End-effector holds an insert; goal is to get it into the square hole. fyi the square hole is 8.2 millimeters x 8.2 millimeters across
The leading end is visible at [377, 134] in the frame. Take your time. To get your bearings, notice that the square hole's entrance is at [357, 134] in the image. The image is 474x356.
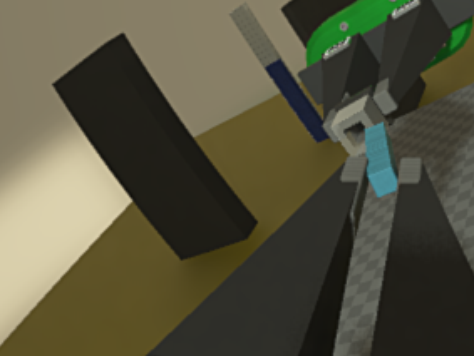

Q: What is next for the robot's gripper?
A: Swing the insert's back end 6° left and 9° away from the camera, pivoting on its leading end. Roll it 10° counterclockwise, as seen from its back end. Shift the insert 7 mm left and 5 mm away from the camera. Then guide it straight in.
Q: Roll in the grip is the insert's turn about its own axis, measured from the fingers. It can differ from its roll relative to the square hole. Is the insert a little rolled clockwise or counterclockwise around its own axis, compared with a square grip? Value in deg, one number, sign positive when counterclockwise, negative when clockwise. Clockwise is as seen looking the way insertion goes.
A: 22
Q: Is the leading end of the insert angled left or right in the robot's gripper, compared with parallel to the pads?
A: Left
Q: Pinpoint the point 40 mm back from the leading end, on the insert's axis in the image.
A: [382, 171]
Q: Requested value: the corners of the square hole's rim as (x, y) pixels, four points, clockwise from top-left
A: [342, 130], [360, 120], [372, 138], [354, 148]
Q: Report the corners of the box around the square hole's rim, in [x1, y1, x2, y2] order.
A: [342, 120, 372, 148]
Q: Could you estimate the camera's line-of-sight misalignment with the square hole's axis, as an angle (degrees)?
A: 24°
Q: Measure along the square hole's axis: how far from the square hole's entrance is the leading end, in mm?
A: 5 mm
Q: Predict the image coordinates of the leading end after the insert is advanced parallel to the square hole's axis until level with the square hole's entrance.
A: [379, 128]
